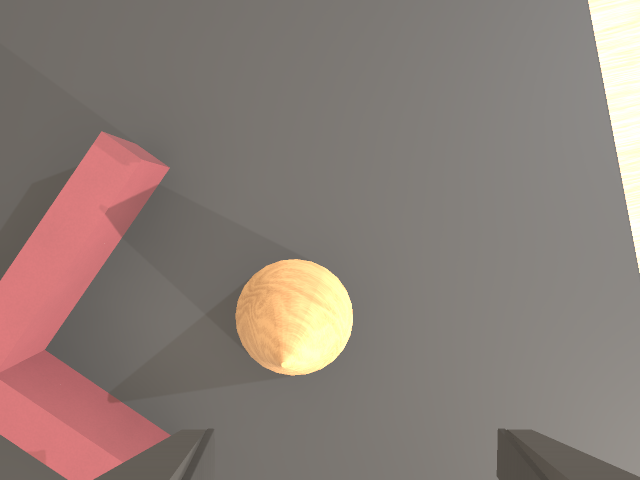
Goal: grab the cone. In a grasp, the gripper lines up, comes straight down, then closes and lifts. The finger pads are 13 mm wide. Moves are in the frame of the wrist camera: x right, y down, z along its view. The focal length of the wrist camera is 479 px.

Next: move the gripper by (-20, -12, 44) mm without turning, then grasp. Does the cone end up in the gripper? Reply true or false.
true

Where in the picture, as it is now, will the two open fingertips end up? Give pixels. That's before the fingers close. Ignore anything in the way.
(185, 361) and (392, 361)
